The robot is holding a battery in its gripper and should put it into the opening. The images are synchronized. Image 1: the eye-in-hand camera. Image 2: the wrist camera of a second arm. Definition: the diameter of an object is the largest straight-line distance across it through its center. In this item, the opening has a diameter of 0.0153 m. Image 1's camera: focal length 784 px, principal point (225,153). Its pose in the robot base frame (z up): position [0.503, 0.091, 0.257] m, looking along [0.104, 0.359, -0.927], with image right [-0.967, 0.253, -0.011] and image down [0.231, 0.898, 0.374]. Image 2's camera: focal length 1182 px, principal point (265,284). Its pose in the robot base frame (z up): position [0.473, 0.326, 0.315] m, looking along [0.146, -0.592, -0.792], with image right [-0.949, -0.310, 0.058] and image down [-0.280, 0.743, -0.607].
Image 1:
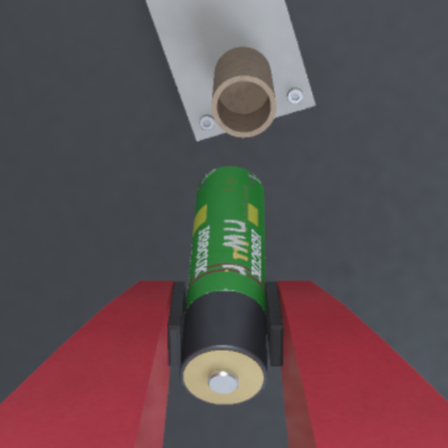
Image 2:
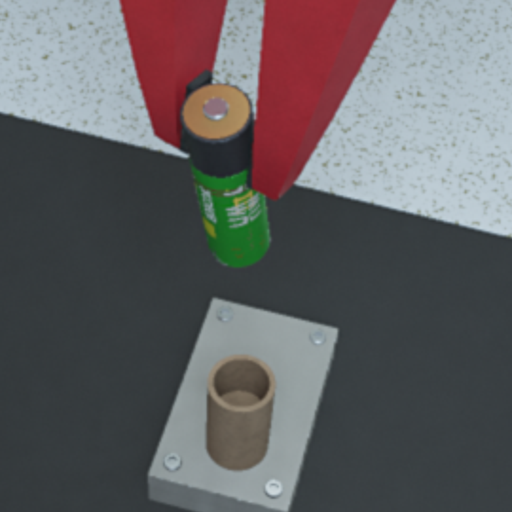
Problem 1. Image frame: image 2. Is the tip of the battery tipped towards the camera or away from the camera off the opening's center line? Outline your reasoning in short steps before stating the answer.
Tip at (239,240)
50 mm back along its center line: (216,111)
If it were straight, that would be at (249,79)
The difference has a component of 29.8 px towards the camera
At about 3.56 px/mm, that's 29.8 / 3.56 = 8.4 mm
Its tail end leans asin(8.4 / 50) = 10° that way, so its tip points away from the camera
Answer: away

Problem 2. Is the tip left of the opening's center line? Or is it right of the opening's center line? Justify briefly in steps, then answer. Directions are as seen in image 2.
Tip at (239,240), opening at (241,382)
Gap along the axis ≈ 57.3 mm
Pushed straight in, it lands at (230,376)
Its miss has a component of 11.5 px left
Scale that way ≈ 3.72 px/mm
Offset = 11.5 / 3.72 = 3.1 mm
Answer: left

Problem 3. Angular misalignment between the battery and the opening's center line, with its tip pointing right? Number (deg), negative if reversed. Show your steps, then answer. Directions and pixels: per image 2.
Tip at (239,240)
50 mm back along its center line: (216,111)
If it were straight, that would be at (249,79)
The difference has a component of 30.2 px left
At about 5.12 px/mm, that's 30.2 / 5.12 = 5.9 mm
Its tail end leans asin(5.9 / 50) = 7° that way, so its tip points right
Answer: 7

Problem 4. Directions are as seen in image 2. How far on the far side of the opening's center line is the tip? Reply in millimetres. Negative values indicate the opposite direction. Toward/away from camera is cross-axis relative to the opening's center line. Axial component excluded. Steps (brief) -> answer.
Image 2: tip at (239,240), opening at (241,382)
Image 1: tip at (230,192), opening at (243,107)
Let g be the gap along the axis, d the offset away from image 2's camera, and s the offset to the right in image 2
s ≈ -3.1 mm
In image 2 it looks 32.4 mm out along the axis: 0.54 g + 0.84 d + 0.01 s = 32.4
In image 1 it looks 18.2 mm out along the axis: 0.32 g - 0.84 d - 0.44 s = 18.2
Solving: g = 57.3 mm, d = 1.8 mm
Answer: 1.8

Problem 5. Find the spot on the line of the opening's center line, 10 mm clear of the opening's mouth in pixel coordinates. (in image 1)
(244,118)

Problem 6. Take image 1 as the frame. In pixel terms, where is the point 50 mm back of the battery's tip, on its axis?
(223,378)

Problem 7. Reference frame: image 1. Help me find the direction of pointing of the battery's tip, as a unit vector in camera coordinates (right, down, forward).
[0.03, -0.56, 0.83]

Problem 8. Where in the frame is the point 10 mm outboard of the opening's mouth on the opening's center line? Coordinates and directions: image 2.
(243,361)

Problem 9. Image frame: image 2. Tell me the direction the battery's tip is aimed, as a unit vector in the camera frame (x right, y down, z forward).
[0.07, 0.47, 0.88]

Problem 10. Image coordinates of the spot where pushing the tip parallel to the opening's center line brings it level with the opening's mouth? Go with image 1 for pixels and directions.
(231,107)

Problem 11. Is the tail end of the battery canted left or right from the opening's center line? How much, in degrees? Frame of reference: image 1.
left, 1 degree
